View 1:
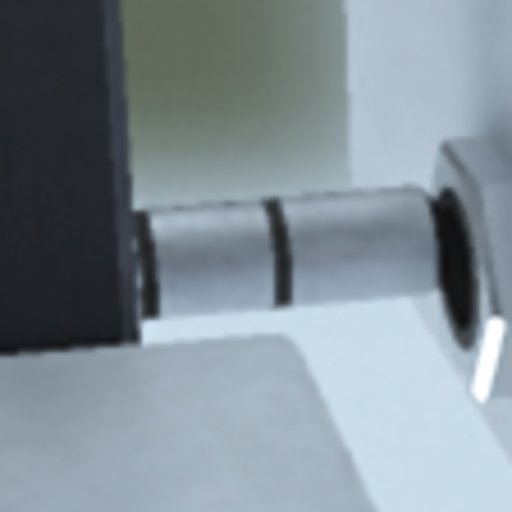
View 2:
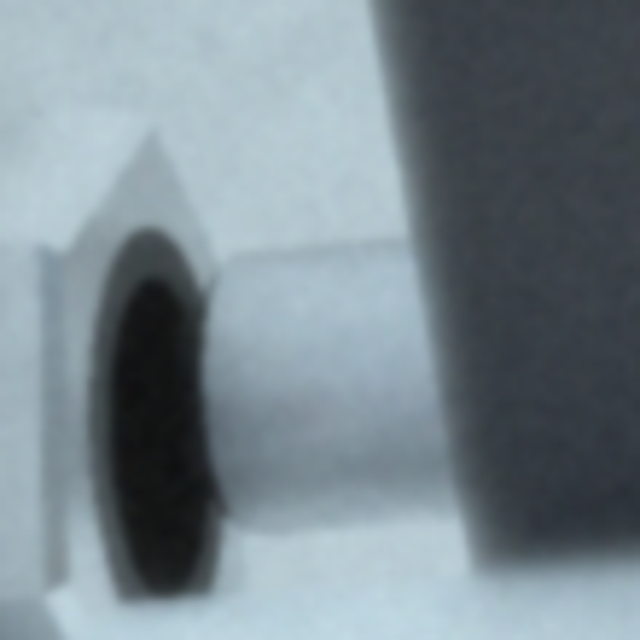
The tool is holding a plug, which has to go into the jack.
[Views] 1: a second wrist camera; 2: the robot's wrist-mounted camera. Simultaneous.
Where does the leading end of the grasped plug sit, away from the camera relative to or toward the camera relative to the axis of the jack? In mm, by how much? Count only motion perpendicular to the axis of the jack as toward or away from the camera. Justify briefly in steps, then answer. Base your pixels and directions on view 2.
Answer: View 2: leading end at (207, 397), jack at (159, 438)
View 1: leading end at (439, 238), jack at (456, 268)
Let g be the gap along the axis, d the offset away from view 2's camera, and s the offset downward in view 2
s ≈ -0.8 mm
In view 2 it looks 1.1 mm out along the axis: 0.95 g + 0.31 d = 1.1
In view 1 it looks -1.7 mm across the axis (down is positive): -0.75 d - 0.66 s = -1.7
Solving: g = 0.2 mm, d = 3.0 mm
=> Away, 3.0 mm
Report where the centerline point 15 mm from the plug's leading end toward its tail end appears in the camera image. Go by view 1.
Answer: (177, 262)
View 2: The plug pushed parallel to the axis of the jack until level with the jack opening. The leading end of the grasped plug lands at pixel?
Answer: (200, 397)
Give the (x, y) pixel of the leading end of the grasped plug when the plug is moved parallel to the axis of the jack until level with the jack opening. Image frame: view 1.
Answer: (441, 238)
